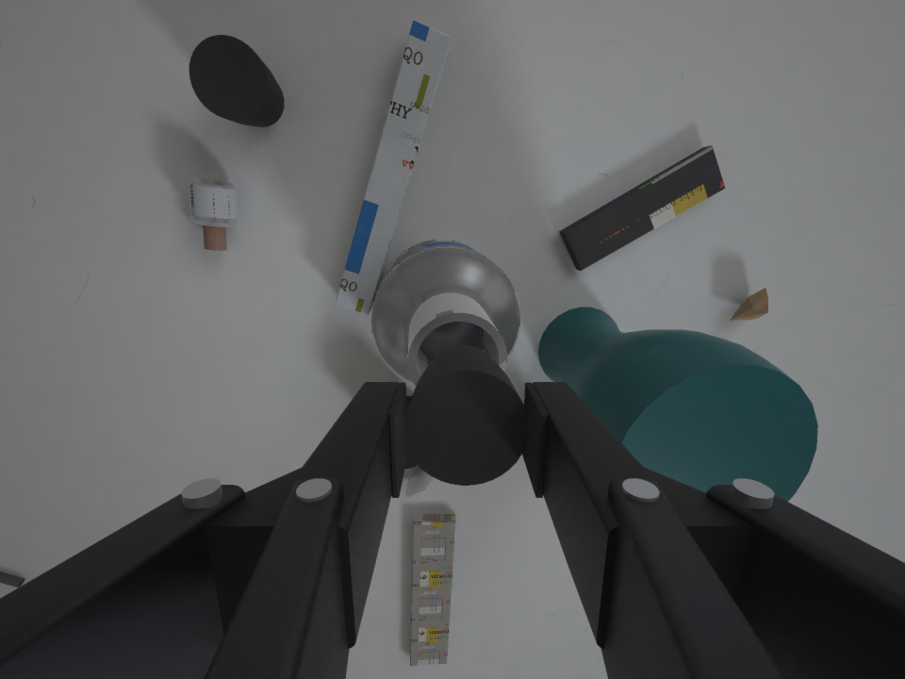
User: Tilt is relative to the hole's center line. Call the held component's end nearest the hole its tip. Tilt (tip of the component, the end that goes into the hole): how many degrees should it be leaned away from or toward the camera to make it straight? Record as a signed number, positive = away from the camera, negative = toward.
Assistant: -5°
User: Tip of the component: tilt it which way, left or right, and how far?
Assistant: 4° to the left
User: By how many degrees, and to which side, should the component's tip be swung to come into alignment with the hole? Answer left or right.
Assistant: 4 degrees, left
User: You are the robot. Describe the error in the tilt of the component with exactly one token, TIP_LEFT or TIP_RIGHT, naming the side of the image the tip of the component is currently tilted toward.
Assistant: TIP_RIGHT
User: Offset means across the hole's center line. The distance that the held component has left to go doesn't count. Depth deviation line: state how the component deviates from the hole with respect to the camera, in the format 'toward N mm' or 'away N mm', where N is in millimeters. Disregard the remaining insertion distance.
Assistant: away 2.1 mm
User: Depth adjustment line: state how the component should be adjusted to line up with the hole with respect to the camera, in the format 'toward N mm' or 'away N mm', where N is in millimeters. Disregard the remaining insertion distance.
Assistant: toward 2.1 mm
